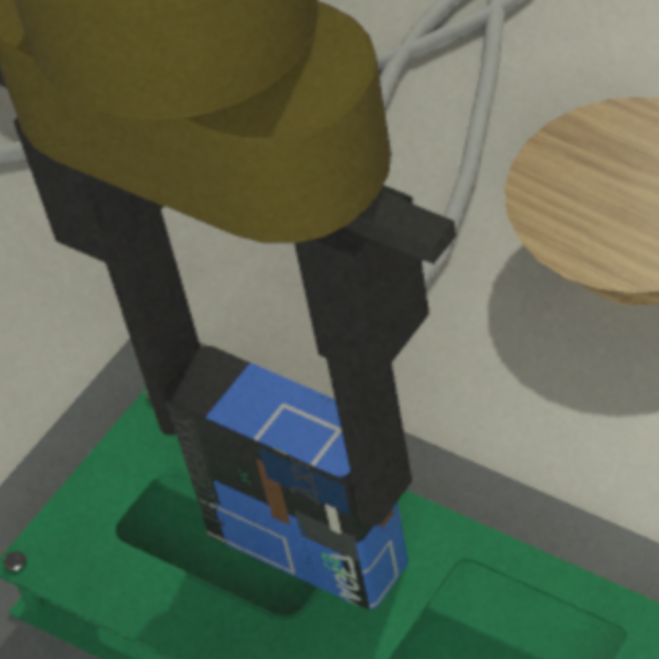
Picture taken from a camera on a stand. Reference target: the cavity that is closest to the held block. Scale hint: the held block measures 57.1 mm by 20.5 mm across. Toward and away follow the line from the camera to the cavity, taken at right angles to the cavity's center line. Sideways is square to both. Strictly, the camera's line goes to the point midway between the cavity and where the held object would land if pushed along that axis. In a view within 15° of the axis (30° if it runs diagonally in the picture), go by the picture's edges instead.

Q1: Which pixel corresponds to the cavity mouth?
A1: [224, 541]
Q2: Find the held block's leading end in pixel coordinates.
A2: [307, 545]
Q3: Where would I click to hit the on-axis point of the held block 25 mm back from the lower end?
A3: [294, 495]
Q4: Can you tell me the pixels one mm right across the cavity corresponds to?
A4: 3.6
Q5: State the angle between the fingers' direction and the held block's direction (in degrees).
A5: 0
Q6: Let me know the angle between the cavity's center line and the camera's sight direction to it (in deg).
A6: 36
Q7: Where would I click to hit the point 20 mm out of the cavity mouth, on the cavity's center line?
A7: [212, 501]
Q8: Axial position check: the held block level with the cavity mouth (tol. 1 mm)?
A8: Yes
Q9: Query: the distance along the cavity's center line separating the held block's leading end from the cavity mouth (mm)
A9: 0.2
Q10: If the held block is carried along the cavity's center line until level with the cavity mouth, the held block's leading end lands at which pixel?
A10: [307, 545]
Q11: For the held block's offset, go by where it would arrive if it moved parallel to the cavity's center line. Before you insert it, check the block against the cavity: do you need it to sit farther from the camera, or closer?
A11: Farther
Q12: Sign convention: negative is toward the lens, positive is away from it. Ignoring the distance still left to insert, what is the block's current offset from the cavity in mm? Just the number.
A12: -9.2
